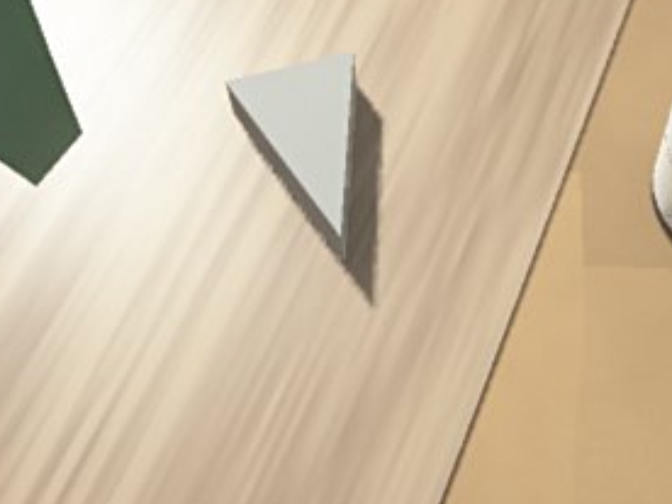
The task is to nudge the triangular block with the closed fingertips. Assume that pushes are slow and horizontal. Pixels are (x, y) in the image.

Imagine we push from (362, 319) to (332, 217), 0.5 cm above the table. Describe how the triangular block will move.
It slides along with almost no turn.
